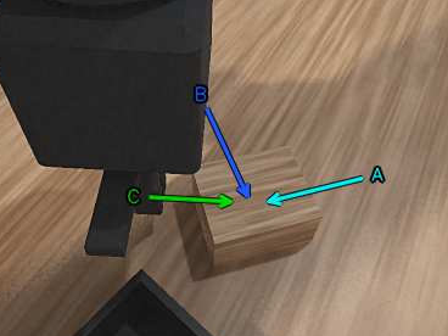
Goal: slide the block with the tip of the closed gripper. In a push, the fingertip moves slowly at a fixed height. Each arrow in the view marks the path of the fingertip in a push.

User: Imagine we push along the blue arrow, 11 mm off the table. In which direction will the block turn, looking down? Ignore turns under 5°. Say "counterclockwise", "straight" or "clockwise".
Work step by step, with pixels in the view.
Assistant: The push goes from [207, 109] to [247, 195].
In the view, it goes mostly down.
The center of mass is at [252, 204].
The push's line passes through the center of mass.
Pushing down, through the center of mass, slides it with almost no turn.
Answer: straight
